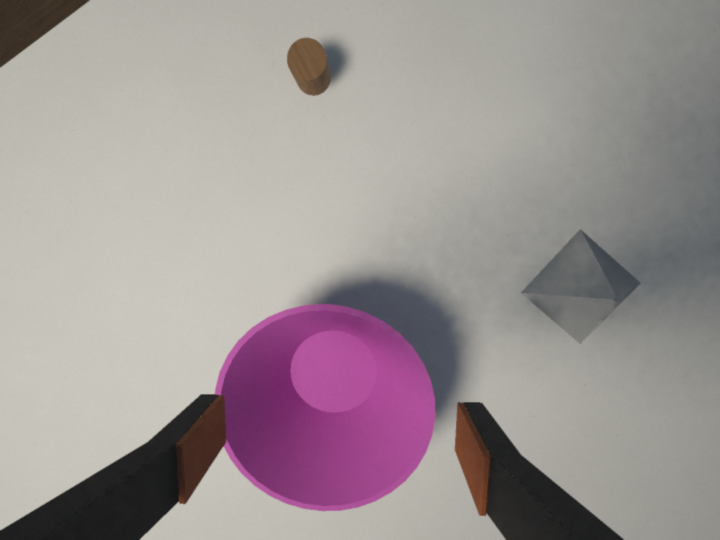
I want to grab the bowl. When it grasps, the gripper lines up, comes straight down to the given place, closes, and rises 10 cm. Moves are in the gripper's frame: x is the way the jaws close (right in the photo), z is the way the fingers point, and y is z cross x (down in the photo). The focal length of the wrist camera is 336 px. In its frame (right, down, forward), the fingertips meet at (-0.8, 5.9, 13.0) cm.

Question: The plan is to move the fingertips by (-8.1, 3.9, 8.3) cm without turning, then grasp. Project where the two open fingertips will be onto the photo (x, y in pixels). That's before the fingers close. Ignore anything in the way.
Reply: (159, 396) and (294, 400)

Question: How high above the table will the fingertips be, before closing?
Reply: 2.3 cm

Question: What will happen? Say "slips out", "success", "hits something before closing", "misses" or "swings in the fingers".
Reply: swings in the fingers

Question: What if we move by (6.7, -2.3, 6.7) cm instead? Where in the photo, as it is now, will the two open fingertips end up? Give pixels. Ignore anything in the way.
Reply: (389, 317) and (547, 321)

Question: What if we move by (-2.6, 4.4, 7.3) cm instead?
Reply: (236, 415) and (378, 420)
